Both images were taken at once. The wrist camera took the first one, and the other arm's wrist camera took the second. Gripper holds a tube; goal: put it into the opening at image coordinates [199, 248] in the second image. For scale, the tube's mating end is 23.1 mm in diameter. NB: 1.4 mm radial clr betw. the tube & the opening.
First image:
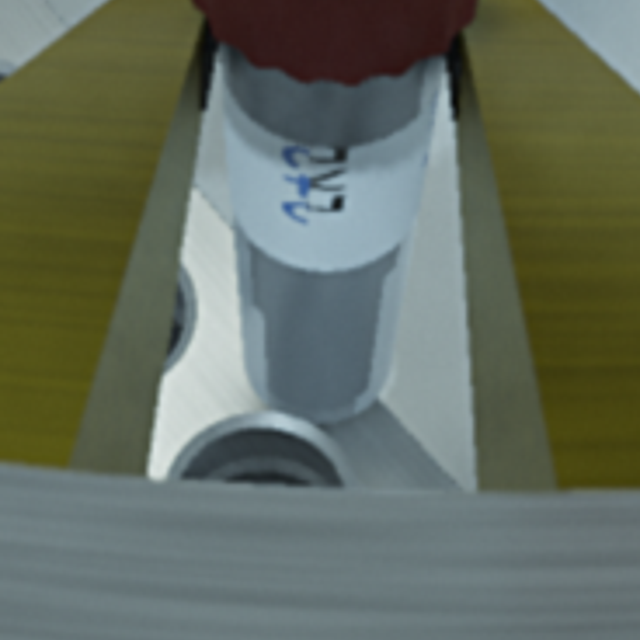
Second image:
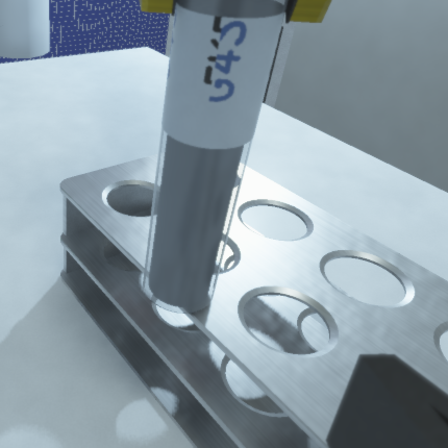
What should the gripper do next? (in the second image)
Swing the tube's back end 2.7 degrees away from the camera, pivoting on its tip. Shift the tube 4.8 mm right and 24.9 mm away from the camera. Then guide it straight in.
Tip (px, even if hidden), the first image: (317, 356)
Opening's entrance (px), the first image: (260, 504)
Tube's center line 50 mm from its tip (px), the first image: (324, 215)
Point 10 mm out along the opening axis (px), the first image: (258, 490)
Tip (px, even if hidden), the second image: (177, 288)
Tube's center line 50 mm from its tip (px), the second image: (201, 156)
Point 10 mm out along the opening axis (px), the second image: (204, 226)
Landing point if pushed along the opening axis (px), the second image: (177, 290)
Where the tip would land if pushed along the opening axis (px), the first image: (317, 357)
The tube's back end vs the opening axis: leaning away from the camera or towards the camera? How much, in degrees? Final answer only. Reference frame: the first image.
Away, 2.7 degrees
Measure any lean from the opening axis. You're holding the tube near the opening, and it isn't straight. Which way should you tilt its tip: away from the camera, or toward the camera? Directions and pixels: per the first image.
away
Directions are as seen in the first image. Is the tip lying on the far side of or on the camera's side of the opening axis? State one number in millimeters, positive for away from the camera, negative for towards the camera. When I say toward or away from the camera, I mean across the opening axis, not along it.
23.7
